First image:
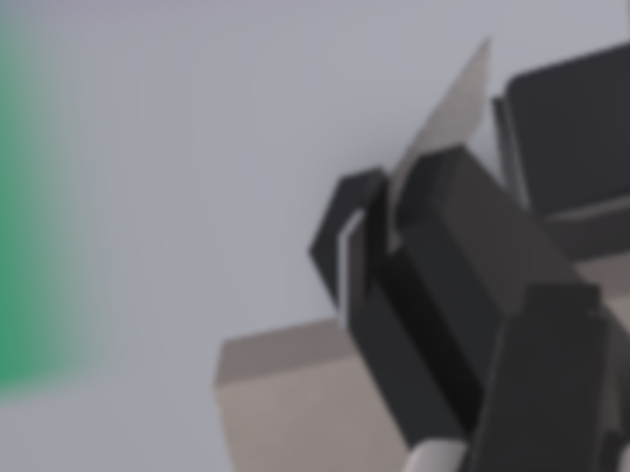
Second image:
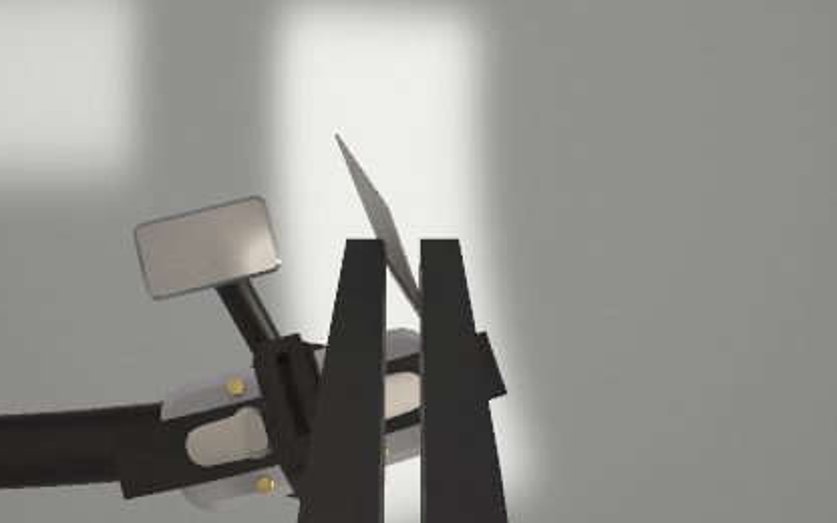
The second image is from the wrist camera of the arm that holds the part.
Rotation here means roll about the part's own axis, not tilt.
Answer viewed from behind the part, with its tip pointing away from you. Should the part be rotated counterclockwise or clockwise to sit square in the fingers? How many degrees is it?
clockwise, 30°
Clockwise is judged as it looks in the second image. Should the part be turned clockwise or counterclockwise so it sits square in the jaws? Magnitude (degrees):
clockwise, 30°
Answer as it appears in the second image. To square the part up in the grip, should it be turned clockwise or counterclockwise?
clockwise
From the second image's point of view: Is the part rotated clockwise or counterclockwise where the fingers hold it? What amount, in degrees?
counterclockwise, 30°
